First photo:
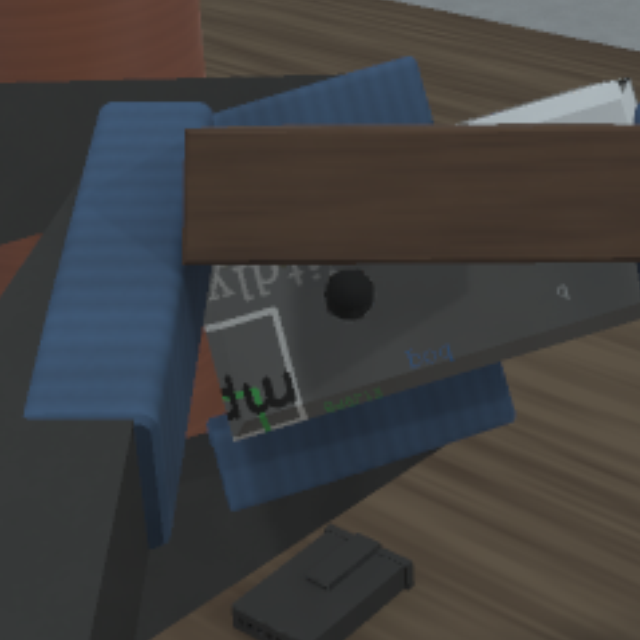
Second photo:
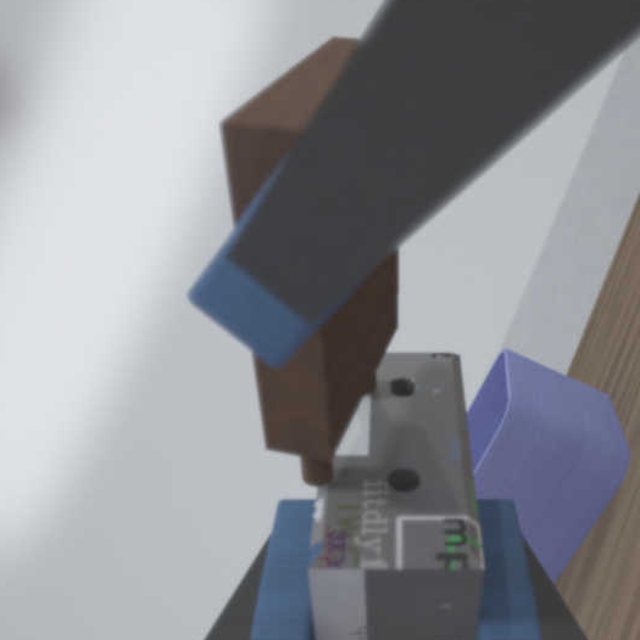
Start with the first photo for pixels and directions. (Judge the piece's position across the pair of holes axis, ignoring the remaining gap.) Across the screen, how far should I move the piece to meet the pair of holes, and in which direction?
3.4 mm to the right
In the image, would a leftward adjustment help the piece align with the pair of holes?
No
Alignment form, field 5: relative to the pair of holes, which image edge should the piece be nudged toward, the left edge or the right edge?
Right edge
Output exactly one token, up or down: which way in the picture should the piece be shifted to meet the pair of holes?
down
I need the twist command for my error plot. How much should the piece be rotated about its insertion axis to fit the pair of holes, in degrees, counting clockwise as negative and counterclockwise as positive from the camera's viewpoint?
16°
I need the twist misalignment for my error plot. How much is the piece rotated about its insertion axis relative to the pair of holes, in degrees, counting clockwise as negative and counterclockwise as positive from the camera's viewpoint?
-16°
